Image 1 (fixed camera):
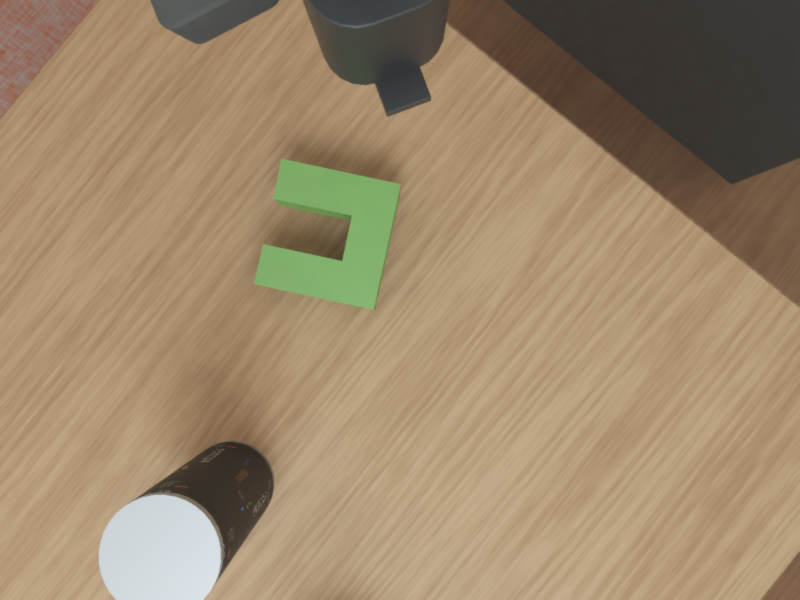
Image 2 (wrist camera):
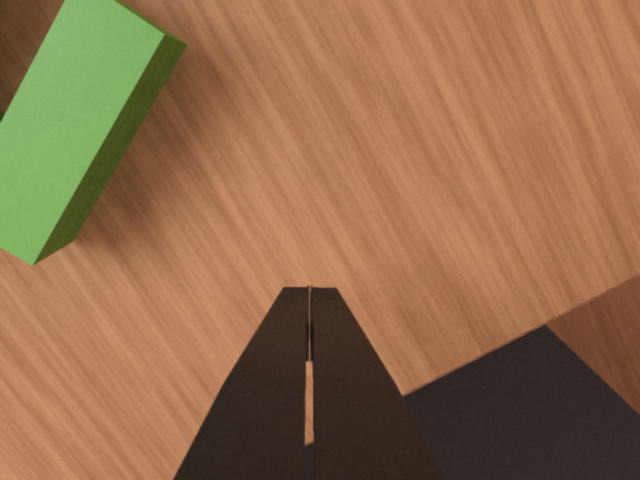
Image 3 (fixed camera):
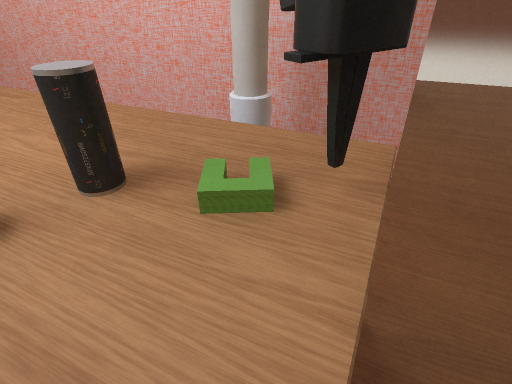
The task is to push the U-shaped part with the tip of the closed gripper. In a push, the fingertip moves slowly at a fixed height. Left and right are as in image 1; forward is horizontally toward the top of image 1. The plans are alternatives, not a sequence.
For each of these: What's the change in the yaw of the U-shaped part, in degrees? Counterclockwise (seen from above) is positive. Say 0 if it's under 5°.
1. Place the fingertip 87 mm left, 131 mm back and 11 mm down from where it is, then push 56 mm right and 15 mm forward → 16
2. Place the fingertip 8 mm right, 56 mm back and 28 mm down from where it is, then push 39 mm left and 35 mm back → 19
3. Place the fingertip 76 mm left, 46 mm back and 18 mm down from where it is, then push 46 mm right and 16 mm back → -20
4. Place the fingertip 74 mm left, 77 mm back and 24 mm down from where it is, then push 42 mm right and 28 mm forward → -24
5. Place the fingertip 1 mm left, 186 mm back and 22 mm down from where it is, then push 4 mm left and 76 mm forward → 23
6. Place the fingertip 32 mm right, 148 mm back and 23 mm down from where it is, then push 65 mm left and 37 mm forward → -29
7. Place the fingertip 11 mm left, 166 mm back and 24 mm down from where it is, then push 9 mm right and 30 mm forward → 13
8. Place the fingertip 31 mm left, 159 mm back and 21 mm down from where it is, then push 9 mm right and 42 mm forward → 0
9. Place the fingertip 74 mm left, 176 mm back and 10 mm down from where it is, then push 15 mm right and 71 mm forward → -27
